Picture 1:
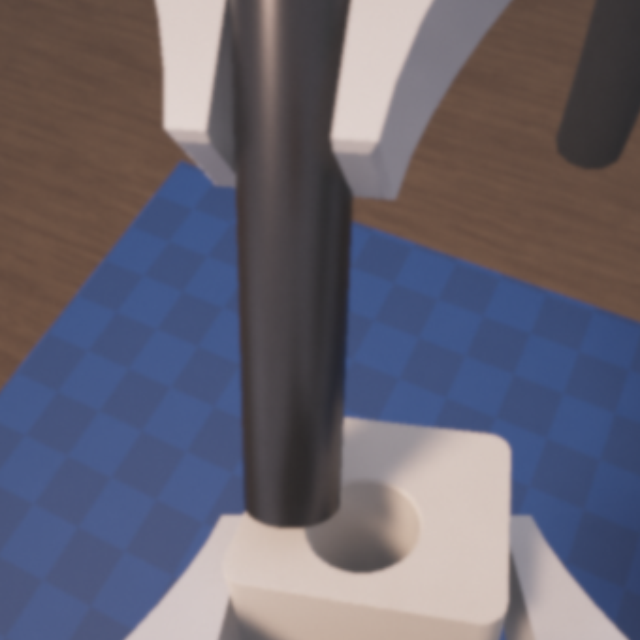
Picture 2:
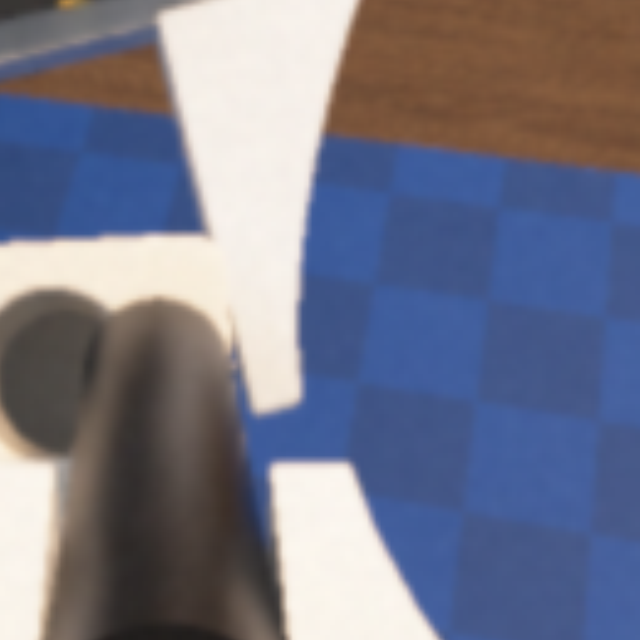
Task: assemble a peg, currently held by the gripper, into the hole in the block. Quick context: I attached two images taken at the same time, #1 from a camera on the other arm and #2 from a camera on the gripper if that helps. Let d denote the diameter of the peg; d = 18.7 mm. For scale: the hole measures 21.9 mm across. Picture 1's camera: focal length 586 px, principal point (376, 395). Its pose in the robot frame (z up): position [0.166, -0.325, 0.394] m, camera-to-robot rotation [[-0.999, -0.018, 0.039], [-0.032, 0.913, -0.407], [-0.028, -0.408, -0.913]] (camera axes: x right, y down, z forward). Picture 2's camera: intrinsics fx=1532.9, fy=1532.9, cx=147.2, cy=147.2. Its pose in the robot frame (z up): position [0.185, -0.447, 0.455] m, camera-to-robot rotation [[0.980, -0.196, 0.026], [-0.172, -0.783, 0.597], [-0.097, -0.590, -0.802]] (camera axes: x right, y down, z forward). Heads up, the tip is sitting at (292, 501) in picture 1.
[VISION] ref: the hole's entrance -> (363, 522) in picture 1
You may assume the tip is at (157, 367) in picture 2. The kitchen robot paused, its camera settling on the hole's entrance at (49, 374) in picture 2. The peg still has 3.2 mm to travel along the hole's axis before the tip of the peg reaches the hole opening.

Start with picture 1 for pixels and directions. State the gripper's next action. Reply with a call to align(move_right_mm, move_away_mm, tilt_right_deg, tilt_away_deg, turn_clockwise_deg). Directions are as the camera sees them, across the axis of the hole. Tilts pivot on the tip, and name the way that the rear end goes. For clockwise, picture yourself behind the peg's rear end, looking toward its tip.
align(13.3, -4.5, -6, -18, 0)
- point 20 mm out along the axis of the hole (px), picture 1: (360, 448)
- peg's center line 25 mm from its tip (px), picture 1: (293, 380)
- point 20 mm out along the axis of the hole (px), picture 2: (37, 368)
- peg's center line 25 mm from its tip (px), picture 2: (159, 433)
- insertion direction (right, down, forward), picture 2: [0.01, 0.18, 0.98]
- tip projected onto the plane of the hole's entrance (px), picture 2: (158, 368)
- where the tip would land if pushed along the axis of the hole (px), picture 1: (294, 512)
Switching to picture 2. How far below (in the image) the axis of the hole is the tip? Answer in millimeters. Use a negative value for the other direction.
-1
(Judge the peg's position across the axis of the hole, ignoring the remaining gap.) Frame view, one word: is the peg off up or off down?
up
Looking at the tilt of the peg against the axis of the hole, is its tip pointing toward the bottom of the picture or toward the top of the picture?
up
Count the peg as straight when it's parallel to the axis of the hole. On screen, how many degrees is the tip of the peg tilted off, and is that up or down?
19°, up
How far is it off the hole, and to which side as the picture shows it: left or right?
14 mm to the right
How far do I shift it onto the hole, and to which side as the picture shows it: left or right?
14 mm to the left
